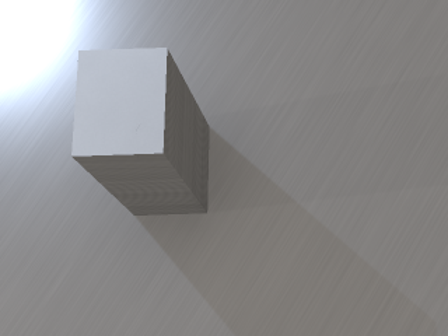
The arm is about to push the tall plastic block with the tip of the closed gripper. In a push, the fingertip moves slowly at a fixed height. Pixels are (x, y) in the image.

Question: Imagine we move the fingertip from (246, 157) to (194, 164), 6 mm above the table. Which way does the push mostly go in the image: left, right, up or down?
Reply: left

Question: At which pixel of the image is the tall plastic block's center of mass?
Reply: (149, 139)

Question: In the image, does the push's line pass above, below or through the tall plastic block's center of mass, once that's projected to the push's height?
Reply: Through it

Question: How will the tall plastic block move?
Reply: It slides along with almost no turn.
